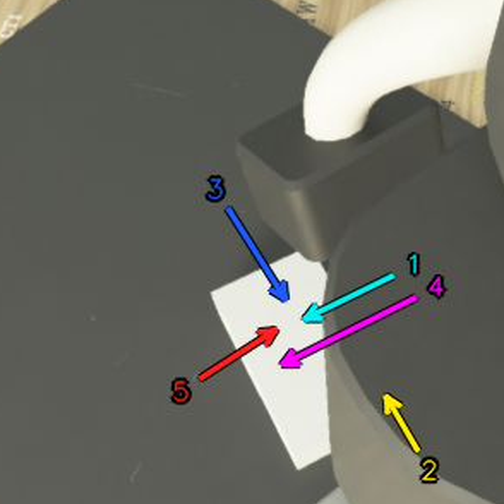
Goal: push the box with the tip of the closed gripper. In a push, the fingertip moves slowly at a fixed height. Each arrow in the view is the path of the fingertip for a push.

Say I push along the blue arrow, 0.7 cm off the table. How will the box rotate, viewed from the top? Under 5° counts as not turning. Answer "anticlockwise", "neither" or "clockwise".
neither
